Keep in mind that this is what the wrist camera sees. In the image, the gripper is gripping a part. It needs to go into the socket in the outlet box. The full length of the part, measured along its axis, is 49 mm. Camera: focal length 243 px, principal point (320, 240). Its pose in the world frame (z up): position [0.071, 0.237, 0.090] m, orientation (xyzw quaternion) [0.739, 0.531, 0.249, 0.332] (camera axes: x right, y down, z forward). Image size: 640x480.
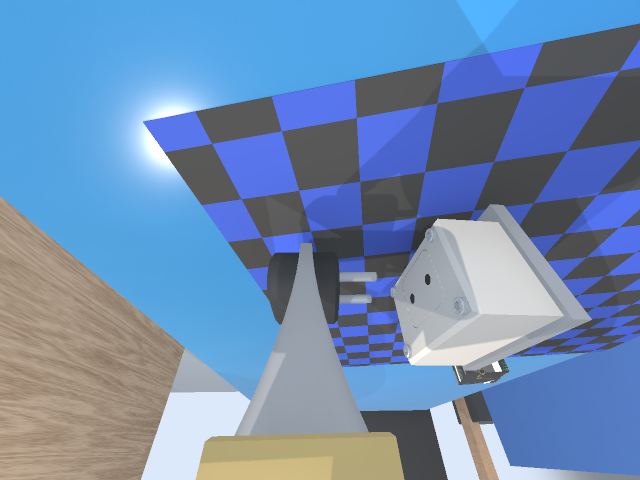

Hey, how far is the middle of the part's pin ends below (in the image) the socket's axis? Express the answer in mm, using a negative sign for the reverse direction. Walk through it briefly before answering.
Tip at (373, 288), socket at (419, 289)
Gap along the axis ≈ 23.3 mm
Pushed straight in, it lands at (419, 289)
Its miss has a component of 0.2 px toward the bottom of the picture
Scale that way ≈ 2.05 px/mm
Offset = 0.2 / 2.05 = 0.1 mm
So: 0.1
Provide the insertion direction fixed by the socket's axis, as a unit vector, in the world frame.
[0.40, 0.92, 0.00]
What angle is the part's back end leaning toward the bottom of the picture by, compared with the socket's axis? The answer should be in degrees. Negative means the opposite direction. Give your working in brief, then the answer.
Tip at (373, 288)
30 mm back along its center line: (312, 289)
If it were straight, that would be at (312, 286)
The difference has a component of 2.9 px toward the bottom of the picture
At about 2.1 px/mm, that's 2.9 / 2.1 = 1.4 mm
Its back end leans asin(1.4 / 30) = 3° that way, so its tip points toward the top of the picture
So: 3
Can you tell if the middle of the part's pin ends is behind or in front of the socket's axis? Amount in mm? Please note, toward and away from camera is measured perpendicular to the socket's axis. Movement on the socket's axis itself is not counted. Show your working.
Tip at (373, 288), socket at (419, 289)
Gap along the axis ≈ 23.3 mm
Pushed straight in, it lands at (419, 289)
Its miss has a component of 0.1 px toward the viewer
Scale that way ≈ 0.98 px/mm
Offset = 0.1 / 0.98 = 0.1 mm
So: 0.1 mm in front
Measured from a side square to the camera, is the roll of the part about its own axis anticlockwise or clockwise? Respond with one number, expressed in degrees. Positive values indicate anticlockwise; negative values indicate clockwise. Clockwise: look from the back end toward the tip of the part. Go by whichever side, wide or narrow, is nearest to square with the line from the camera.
34
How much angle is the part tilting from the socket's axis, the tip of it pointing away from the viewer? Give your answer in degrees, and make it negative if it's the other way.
-6
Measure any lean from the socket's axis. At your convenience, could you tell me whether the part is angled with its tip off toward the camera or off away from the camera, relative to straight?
Toward
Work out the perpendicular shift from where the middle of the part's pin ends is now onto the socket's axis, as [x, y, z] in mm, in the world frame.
[0.0, 0.0, -0.1]
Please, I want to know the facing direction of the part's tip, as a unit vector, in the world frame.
[0.29, 0.96, 0.01]
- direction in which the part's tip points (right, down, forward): [1.00, -0.02, -0.01]
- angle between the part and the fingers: 91°
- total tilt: 6°
